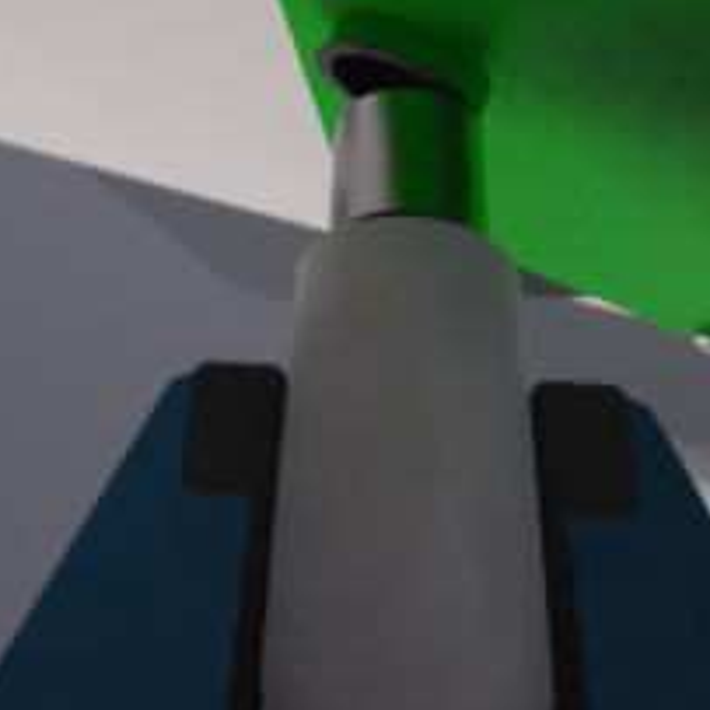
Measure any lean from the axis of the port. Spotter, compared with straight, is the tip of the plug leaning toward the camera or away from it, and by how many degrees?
Away from the camera, 19°
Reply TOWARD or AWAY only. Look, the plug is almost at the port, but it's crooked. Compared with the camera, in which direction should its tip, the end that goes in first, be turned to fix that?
TOWARD
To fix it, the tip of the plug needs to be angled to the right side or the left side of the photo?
It needs to be angled to the right side.
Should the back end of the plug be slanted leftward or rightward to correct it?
It should be slanted leftward.
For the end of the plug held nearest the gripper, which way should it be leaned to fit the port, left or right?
left
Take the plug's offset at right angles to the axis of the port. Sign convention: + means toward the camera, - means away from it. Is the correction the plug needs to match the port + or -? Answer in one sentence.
The correction is -.
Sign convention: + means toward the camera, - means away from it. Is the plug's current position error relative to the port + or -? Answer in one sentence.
The error is +.
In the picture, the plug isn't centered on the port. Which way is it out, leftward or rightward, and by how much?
Rightward, 2 mm
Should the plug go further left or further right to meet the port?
left
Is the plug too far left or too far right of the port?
right
